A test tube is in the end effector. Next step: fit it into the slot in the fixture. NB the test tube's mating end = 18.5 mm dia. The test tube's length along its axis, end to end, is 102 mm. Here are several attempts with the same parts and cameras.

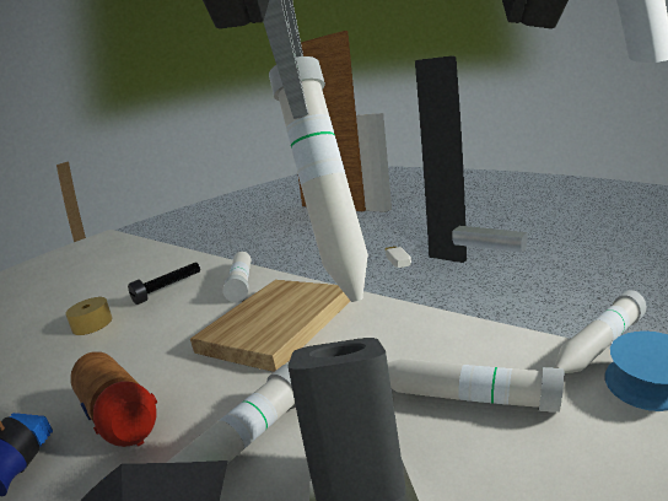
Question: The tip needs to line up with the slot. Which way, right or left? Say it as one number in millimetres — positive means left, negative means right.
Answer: 10.5

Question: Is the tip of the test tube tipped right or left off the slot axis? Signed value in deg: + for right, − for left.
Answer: 8

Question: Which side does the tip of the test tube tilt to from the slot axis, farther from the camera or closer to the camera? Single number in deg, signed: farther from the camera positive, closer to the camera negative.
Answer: -1

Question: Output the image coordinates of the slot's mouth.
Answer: [337, 349]

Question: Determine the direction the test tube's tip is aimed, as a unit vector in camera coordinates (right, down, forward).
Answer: [0.27, 0.96, 0.05]

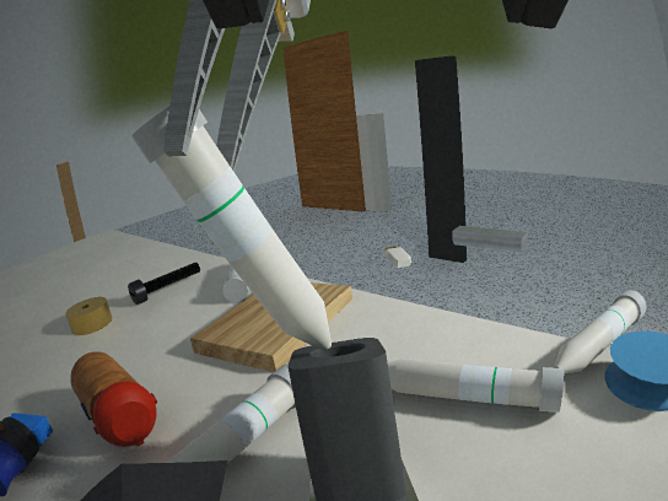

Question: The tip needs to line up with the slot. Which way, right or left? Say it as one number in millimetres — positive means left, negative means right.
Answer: -4.0

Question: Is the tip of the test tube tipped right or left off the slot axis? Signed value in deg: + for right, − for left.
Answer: 24

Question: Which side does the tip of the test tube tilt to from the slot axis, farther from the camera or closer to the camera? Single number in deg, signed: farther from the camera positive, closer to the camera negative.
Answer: 25

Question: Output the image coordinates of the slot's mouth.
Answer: [337, 349]

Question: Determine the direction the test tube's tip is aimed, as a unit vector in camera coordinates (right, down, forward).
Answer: [0.45, 0.74, 0.49]

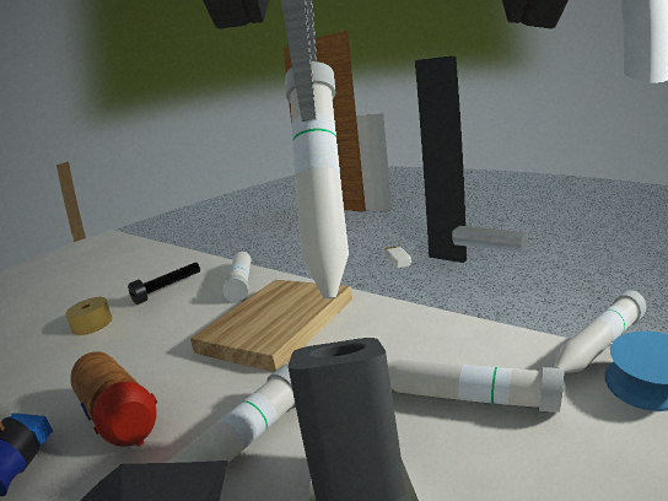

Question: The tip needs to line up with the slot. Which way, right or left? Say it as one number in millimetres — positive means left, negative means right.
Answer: 0.2

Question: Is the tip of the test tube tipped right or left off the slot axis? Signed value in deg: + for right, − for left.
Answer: -2

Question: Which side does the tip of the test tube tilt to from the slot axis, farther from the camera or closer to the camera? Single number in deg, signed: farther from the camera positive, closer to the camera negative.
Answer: -13

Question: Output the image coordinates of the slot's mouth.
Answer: [337, 349]

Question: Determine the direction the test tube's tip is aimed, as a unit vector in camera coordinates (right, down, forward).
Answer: [0.13, 0.98, -0.18]

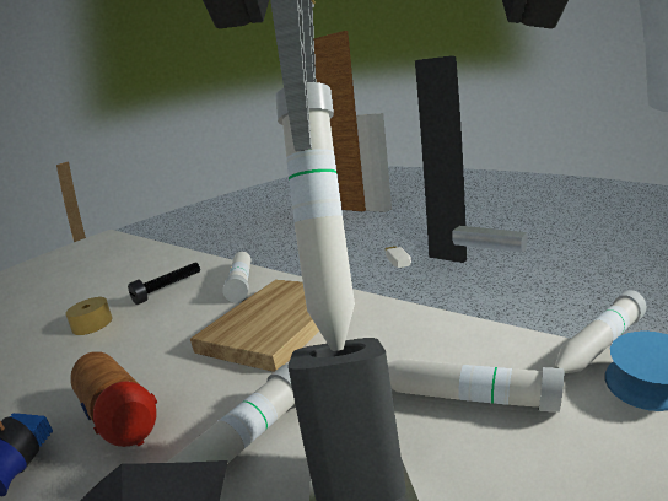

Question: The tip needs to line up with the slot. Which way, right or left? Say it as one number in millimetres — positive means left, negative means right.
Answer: 0.0

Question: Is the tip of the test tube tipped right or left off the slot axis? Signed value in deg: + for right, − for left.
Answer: 0

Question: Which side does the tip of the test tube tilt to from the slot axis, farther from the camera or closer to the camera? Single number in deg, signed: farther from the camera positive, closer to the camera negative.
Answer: 0

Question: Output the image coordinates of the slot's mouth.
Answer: [337, 349]

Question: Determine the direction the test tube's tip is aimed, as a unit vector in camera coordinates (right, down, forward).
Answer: [0.14, 0.99, 0.06]

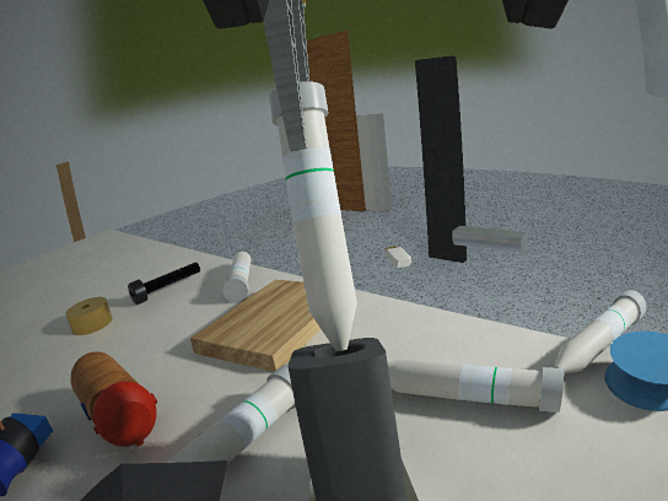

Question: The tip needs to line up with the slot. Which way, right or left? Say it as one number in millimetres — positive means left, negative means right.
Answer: 1.5

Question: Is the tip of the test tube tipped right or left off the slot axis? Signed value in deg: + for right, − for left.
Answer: 2

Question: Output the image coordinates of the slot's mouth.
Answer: [337, 349]

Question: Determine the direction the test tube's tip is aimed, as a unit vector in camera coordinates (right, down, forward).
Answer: [0.18, 0.98, 0.06]
